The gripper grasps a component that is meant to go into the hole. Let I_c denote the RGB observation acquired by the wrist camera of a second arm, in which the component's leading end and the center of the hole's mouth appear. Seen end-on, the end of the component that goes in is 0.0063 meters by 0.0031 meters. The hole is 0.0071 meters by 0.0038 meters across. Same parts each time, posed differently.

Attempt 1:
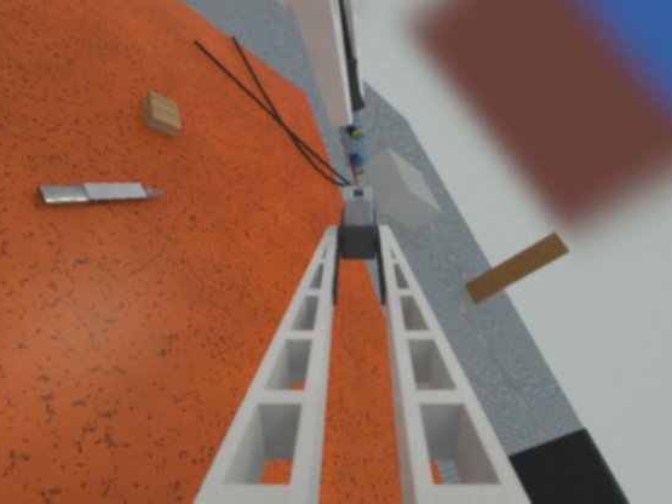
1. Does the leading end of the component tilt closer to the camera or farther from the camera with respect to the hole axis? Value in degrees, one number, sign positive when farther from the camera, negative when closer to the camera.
+2
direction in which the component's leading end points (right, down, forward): [0.18, 0.88, 0.44]

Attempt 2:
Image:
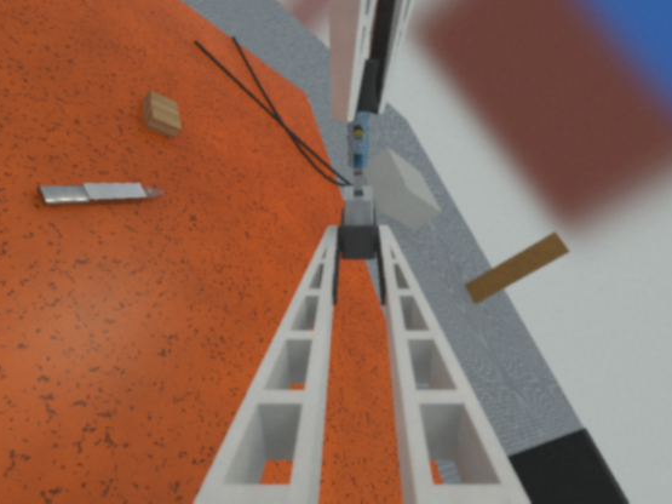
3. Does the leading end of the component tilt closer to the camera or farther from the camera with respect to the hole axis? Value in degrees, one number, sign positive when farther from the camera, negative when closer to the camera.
0
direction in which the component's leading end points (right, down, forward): [0.00, 0.90, 0.43]

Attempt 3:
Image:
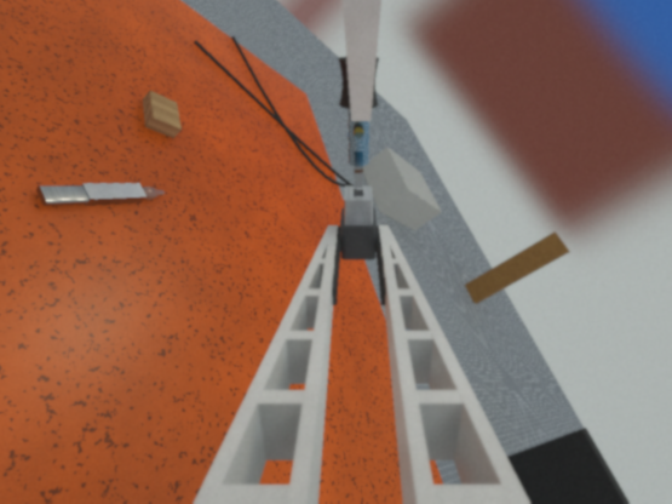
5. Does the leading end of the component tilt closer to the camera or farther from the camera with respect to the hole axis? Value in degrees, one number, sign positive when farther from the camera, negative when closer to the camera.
0
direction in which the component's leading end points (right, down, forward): [0.00, 0.91, 0.42]

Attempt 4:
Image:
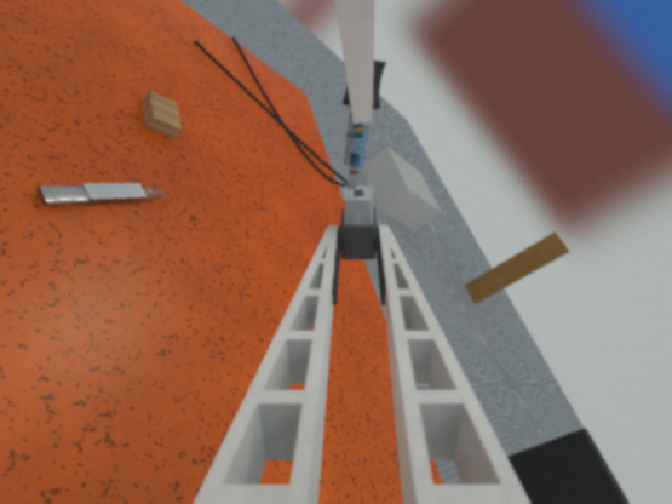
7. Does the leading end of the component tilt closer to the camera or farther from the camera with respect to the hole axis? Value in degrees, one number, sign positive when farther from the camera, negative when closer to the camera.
-4
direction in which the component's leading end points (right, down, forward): [-0.12, 0.93, 0.36]

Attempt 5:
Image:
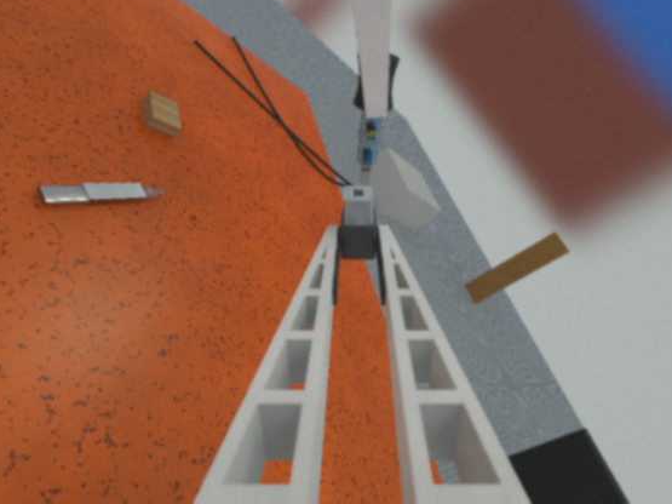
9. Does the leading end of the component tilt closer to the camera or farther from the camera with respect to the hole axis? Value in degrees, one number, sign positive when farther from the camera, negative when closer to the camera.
+8
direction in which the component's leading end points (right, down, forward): [-0.09, 0.83, 0.55]

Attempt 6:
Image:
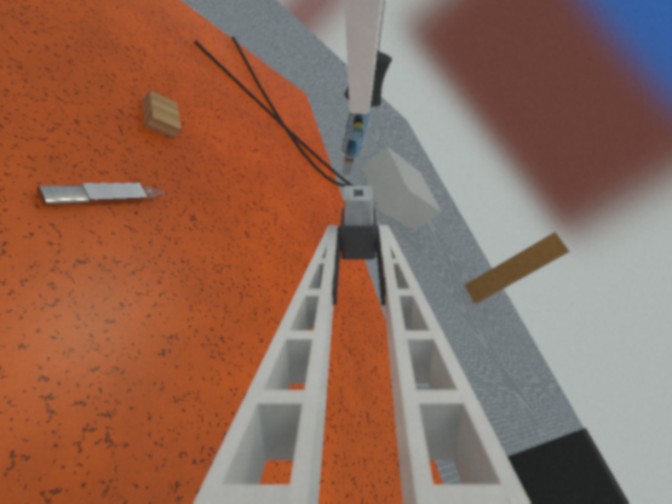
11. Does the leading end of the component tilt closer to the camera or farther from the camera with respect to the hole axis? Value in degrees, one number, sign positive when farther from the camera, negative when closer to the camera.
+8
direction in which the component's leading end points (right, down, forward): [-0.21, 0.82, 0.54]

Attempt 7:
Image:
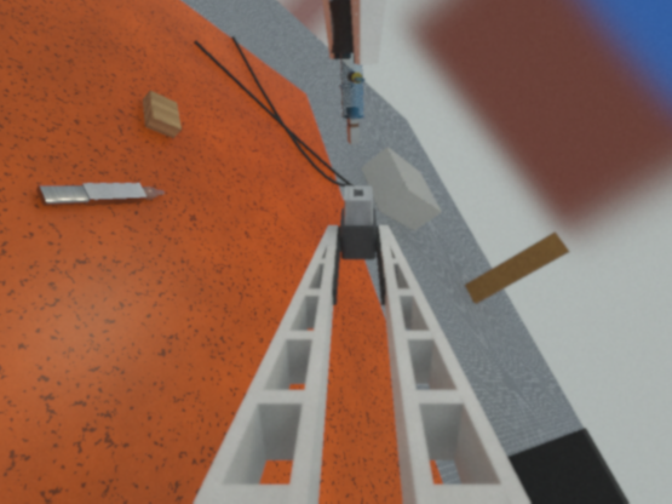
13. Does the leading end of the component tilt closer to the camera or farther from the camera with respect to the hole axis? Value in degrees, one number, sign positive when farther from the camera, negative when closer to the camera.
-4
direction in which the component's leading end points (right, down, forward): [0.02, 0.94, 0.35]

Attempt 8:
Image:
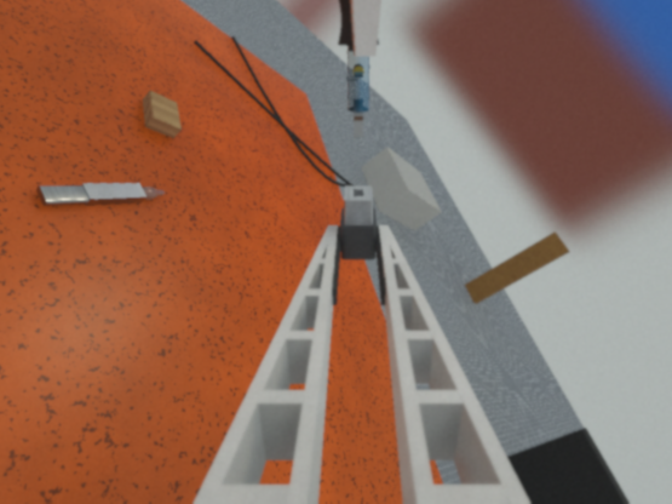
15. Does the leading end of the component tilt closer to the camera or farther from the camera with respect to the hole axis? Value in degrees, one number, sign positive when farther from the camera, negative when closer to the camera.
0
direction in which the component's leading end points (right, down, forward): [0.00, 0.91, 0.42]
